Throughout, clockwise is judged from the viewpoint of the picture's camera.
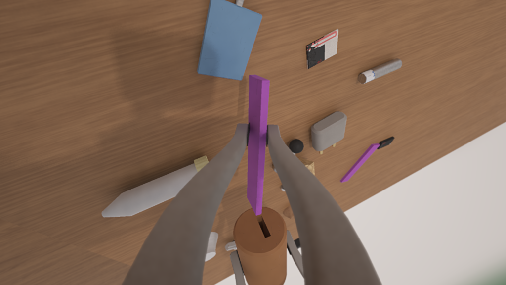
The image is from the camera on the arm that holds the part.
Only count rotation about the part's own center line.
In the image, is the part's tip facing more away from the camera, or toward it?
Away

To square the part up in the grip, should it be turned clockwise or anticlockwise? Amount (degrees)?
Clockwise, 22.7 degrees
